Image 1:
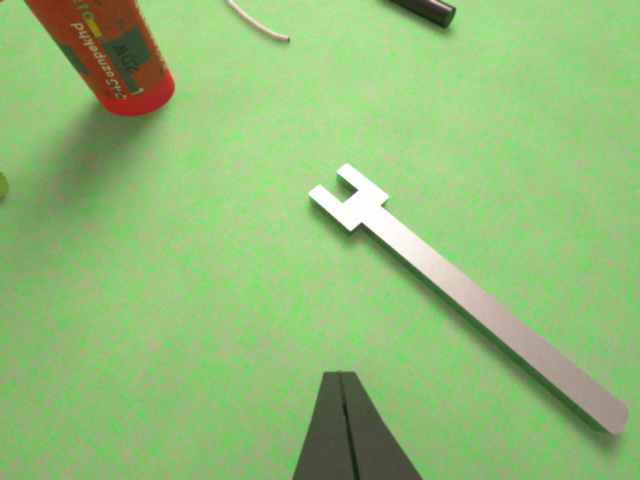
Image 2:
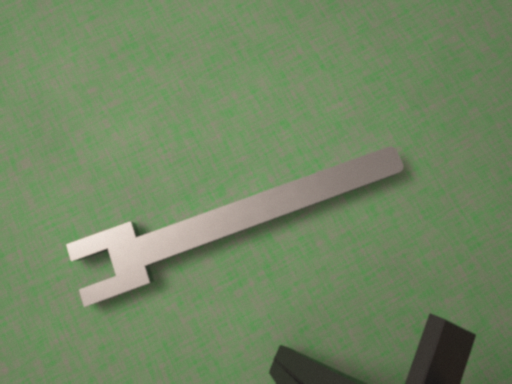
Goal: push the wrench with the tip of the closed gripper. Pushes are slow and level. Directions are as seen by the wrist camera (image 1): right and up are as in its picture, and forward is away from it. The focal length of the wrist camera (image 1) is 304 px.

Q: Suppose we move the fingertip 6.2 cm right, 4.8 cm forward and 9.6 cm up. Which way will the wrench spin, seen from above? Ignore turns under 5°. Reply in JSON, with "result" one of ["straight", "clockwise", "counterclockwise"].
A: {"result": "clockwise"}
